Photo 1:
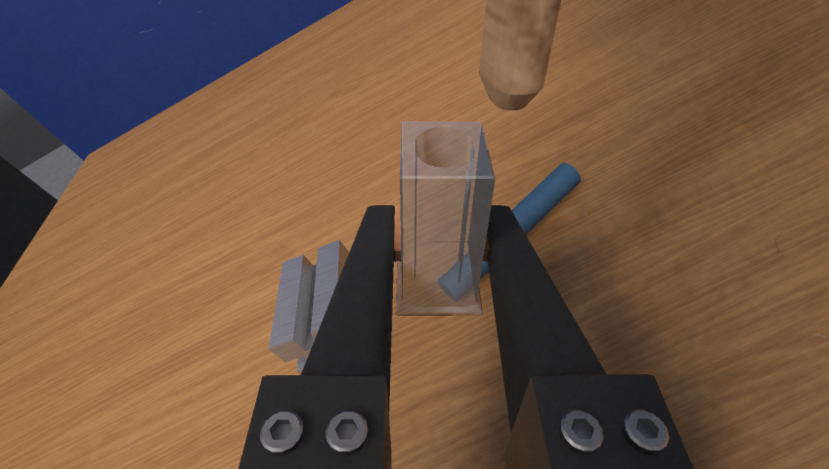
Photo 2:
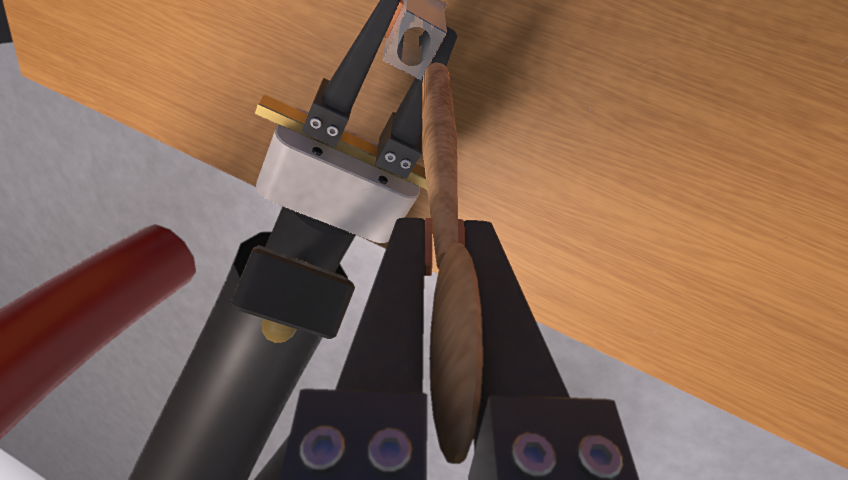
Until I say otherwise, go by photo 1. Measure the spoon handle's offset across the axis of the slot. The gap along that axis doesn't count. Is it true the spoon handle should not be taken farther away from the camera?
No

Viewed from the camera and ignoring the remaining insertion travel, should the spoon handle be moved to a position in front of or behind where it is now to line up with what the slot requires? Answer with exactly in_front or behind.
behind

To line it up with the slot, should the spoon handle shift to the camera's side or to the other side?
the other side

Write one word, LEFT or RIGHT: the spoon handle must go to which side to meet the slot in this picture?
LEFT

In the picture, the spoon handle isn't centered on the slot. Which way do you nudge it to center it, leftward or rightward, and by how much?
Leftward, 10.7 mm

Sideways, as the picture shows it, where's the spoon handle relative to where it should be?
Too far right

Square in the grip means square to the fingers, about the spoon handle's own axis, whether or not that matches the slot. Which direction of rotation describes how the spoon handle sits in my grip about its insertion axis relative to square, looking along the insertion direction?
Clockwise

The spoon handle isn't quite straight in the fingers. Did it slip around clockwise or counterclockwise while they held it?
It slipped around clockwise, 9 degrees.

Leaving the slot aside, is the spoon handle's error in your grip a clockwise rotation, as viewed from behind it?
Yes

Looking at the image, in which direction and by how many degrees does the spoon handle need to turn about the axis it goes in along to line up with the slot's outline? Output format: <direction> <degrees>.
clockwise 17

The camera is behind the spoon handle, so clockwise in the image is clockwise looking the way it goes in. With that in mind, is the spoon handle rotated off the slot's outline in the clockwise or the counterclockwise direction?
It's rotated off in the counterclockwise direction.
